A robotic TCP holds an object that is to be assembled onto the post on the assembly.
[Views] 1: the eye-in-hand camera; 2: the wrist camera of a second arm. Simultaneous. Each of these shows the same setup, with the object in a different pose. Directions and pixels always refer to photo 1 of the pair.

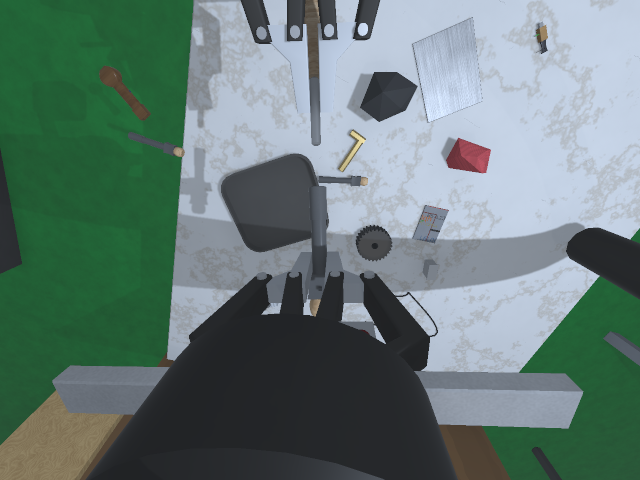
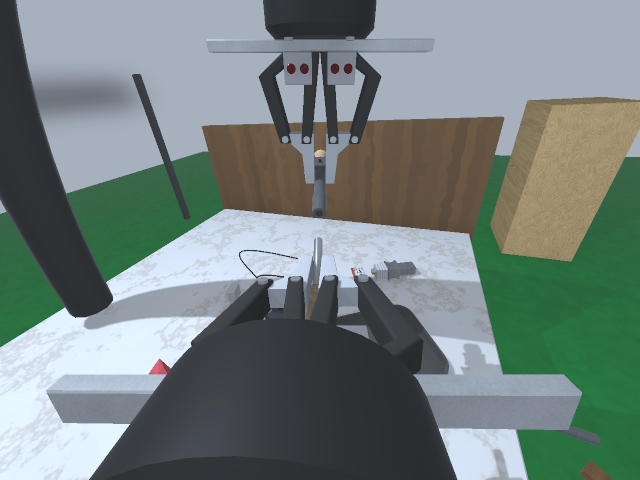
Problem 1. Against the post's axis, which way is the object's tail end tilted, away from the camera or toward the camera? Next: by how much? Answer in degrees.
0 degrees
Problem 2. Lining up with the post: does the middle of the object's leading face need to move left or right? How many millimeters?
0.0 mm
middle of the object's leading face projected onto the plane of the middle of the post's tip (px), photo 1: (316, 144)
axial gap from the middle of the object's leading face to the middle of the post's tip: 22.7 mm

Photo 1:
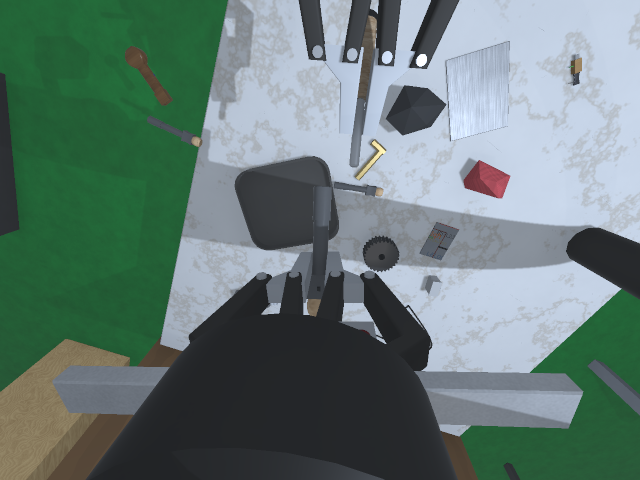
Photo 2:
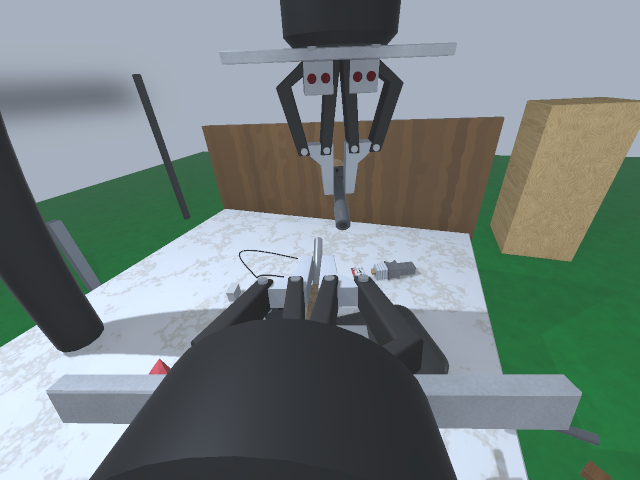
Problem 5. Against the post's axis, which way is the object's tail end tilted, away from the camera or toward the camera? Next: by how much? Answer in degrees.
1 degree away
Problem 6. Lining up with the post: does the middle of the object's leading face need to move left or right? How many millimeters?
15.8 mm right
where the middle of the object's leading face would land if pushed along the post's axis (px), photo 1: (324, 164)
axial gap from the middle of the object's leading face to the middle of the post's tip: 11.9 mm

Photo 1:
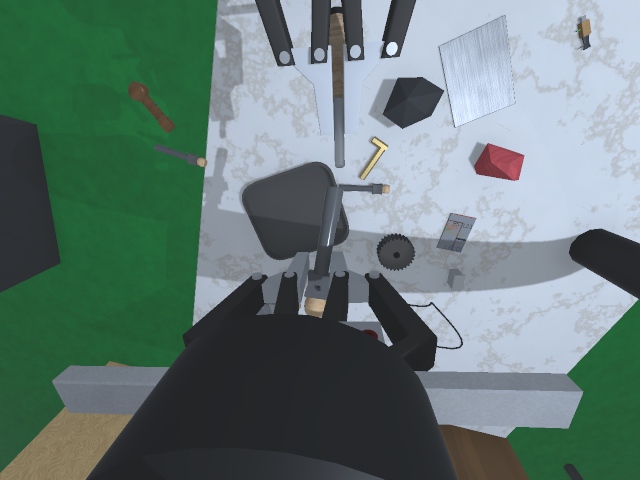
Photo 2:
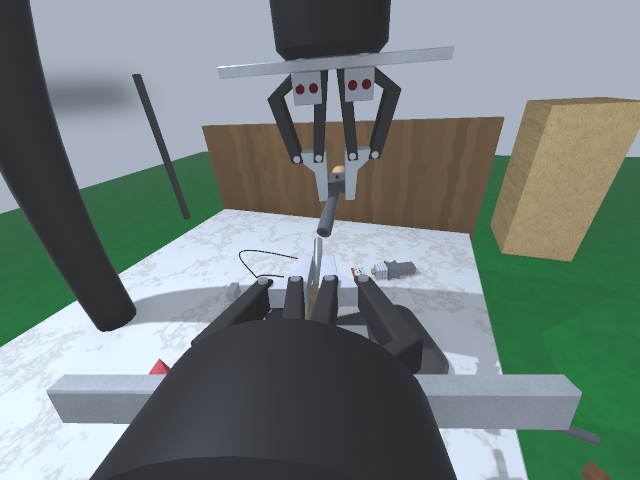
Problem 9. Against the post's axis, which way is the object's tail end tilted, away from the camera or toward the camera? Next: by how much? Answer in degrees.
1 degree away
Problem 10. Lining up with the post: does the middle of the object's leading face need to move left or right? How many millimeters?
2.8 mm right
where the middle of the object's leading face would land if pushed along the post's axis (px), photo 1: (334, 169)
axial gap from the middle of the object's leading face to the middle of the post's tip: 9.7 mm
